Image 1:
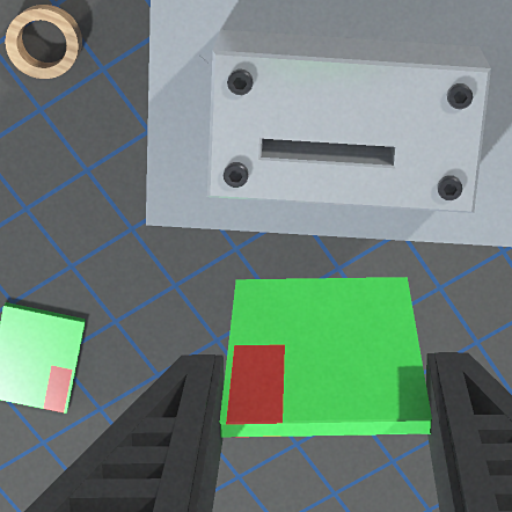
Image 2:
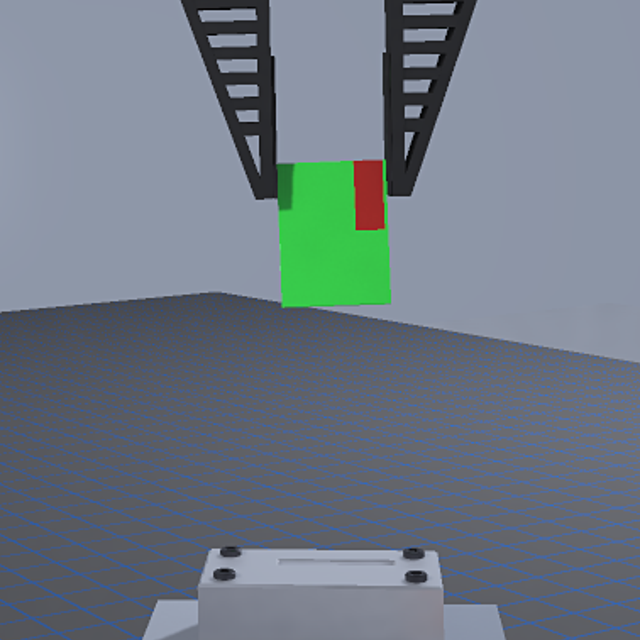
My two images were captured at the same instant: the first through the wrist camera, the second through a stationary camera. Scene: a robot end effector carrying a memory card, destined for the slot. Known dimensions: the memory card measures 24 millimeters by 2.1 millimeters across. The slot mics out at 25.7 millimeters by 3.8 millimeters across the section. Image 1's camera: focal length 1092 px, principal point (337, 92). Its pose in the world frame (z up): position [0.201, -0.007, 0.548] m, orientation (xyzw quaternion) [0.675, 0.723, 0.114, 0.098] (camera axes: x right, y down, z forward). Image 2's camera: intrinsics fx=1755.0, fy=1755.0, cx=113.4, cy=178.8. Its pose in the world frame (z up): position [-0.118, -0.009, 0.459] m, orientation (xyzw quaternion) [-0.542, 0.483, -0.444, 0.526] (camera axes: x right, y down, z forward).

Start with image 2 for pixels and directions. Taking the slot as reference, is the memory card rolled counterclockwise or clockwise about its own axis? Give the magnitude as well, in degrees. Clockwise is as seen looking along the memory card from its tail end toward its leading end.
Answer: Counterclockwise, 4°

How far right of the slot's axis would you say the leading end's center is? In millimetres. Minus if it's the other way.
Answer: 1.2

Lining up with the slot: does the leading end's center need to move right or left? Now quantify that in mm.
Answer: Left, 1.2 mm

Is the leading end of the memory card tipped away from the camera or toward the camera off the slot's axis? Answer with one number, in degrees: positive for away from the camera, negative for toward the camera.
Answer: -3

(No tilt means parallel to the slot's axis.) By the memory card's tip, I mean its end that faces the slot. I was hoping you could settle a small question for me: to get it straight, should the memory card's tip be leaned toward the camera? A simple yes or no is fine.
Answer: No

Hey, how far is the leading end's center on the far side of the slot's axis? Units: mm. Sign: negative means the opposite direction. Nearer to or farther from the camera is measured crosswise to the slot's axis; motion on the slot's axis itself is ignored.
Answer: -1.9

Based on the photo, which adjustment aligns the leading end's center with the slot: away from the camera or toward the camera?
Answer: Away

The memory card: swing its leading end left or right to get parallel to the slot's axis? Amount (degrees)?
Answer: Left, 1°
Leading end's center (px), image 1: (321, 284)
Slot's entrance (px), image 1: (328, 152)
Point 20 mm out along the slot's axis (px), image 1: (328, 192)
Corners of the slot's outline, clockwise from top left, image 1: (261, 139), (395, 147), (393, 166), (260, 158)
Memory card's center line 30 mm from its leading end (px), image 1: (325, 417)
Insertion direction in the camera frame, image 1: [-0.01, -0.30, 0.96]
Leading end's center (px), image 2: (336, 305)
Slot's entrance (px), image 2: (336, 562)
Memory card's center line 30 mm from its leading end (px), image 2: (331, 170)
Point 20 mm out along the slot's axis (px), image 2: (334, 474)
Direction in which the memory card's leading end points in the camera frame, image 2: [0.04, 1.00, 0.00]
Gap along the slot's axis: 58.3 mm
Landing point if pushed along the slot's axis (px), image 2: (341, 564)
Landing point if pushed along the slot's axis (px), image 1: (322, 143)
